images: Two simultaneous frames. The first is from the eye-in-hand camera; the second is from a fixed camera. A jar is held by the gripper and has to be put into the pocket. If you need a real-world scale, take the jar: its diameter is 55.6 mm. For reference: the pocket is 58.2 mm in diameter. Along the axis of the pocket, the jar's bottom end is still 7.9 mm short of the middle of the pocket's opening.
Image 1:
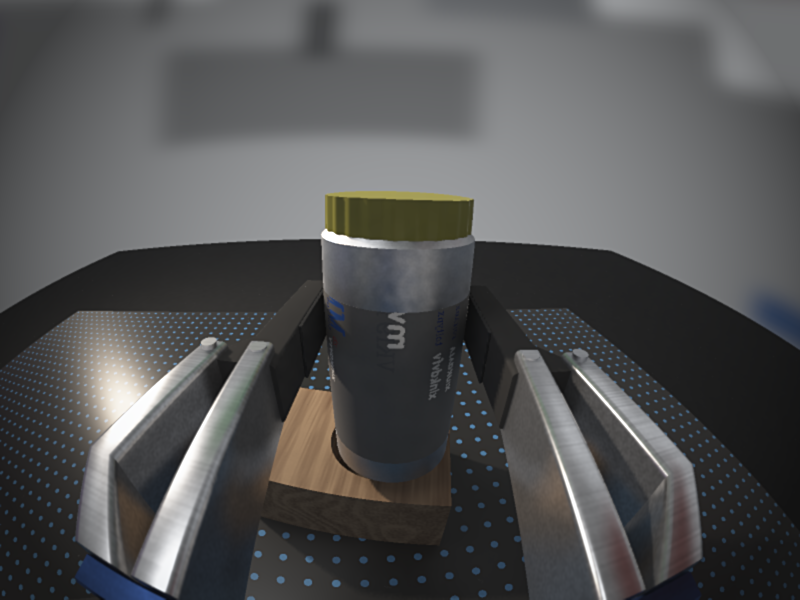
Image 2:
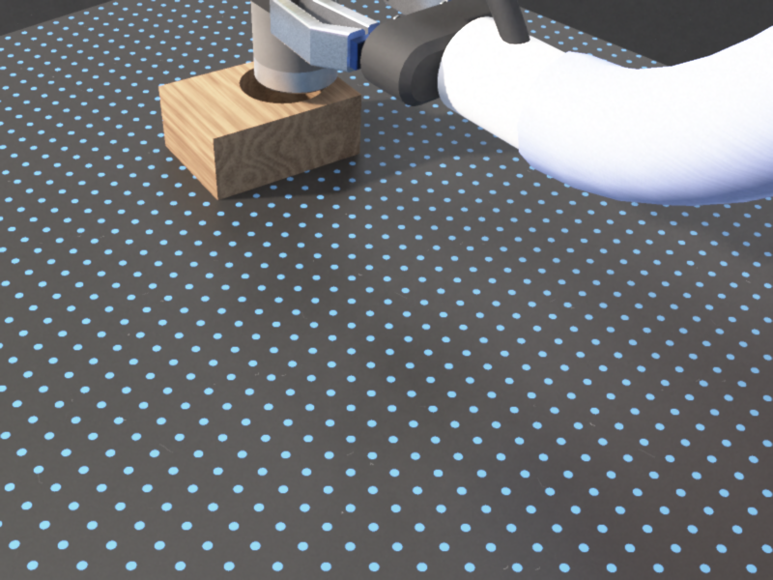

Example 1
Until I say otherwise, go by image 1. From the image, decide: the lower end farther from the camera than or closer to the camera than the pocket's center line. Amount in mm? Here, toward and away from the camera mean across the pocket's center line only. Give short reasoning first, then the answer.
Image 1: lower end at [391, 442], pocket at [383, 439]
Image 2: lower end at [296, 75], pocket at [282, 82]
Let g be the gap along the axis, d the offset away from image 1's camera, and s the offset to the right in image 1
s ≈ 4.7 mm
In image 1 it looks -1.6 mm out along the axis: 0.69 g + 0.73 d - 0.01 s = -1.6
In image 2 it looks 9.4 mm across the axis (right is positive): -0.59 d + 0.81 s = 9.4
Solving: g = 7.8 mm, d = -9.5 mm
Final answer: 9.5 mm closer

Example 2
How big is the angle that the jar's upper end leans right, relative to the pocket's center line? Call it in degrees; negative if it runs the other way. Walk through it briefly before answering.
Lower end at [391, 442]
50 mm back along its center line: [394, 362]
If it were straight, that would be at [394, 362]
The difference has a component of 0.0 px right
At about 2.33 px/mm, that's 0.0 / 2.33 = 0.0 mm
Its upper end leans asin(0.0 / 50) = 0° that way
Final answer: 0

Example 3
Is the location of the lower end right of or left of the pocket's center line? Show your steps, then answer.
Lower end at [391, 442], pocket at [383, 439]
Gap along the axis ≈ 7.9 mm
Pushed straight in, it lands at [391, 452]
Its miss has a component of 8.6 px right
Scale that way ≈ 1.85 px/mm
Offset = 8.6 / 1.85 = 4.6 mm
Final answer: Right
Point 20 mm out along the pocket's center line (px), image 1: [383, 413]
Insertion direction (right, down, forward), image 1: [-0.03, 0.93, 0.37]
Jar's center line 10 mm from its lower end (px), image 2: [296, 61]
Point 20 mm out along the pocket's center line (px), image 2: [281, 55]
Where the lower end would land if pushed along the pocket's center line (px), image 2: [296, 85]
